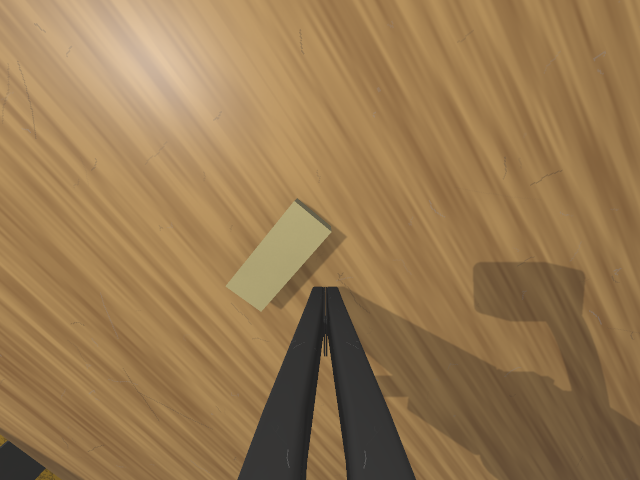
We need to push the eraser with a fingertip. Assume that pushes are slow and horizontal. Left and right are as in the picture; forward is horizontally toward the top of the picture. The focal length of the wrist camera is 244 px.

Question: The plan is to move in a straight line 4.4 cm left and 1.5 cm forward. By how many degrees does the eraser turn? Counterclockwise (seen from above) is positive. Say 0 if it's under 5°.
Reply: -44
